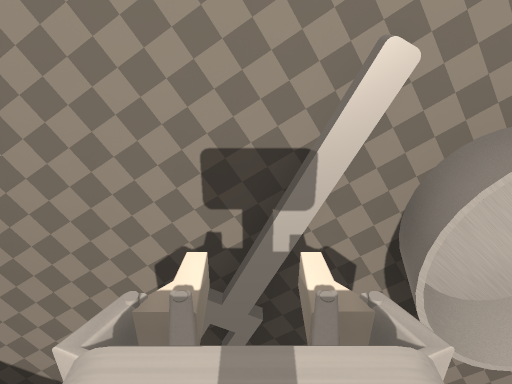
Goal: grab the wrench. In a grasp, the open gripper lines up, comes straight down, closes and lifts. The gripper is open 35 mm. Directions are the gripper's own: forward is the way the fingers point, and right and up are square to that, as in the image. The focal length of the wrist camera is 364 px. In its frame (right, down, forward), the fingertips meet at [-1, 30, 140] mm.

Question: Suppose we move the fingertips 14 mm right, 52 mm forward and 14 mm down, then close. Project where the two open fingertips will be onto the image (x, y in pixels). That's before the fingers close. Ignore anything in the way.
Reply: [247, 226] and [313, 226]

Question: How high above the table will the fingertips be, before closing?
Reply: 5 mm

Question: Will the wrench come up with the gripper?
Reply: Yes

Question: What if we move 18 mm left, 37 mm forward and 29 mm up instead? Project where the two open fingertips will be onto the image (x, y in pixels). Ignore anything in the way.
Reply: [172, 162] and [252, 163]

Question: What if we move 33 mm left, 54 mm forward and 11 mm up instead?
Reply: [152, 181] and [222, 181]

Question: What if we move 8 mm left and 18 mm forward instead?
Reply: [195, 242] and [276, 242]

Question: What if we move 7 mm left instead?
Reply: [190, 269] and [281, 269]

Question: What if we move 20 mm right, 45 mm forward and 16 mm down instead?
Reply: [259, 237] and [327, 237]

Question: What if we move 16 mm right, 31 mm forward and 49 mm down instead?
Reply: [251, 304] and [317, 304]

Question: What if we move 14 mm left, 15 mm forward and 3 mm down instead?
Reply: [180, 251] and [262, 251]

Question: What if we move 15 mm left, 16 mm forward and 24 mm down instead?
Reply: [181, 287] and [258, 287]
